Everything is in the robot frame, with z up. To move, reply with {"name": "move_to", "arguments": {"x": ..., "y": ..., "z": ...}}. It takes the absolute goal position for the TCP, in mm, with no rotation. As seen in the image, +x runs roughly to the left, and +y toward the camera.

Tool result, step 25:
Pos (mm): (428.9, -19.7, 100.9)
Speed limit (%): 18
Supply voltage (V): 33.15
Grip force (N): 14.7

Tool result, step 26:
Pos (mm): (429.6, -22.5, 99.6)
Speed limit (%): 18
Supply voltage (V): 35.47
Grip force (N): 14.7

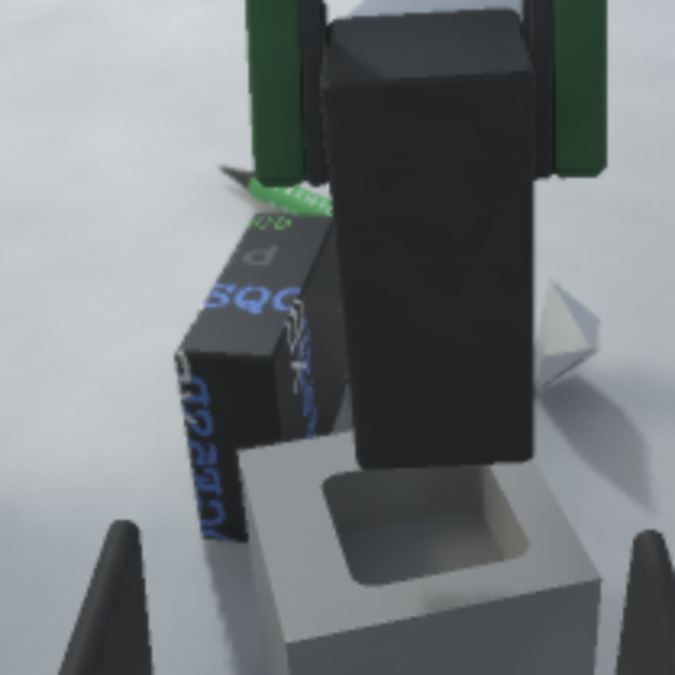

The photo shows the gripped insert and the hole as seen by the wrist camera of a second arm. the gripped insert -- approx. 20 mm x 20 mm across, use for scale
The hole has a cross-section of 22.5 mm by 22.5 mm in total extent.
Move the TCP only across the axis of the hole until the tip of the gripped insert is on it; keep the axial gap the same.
{"name": "move_to", "arguments": {"x": 432.1, "y": -25.7, "z": 99.6}}
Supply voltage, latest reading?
35.47 V
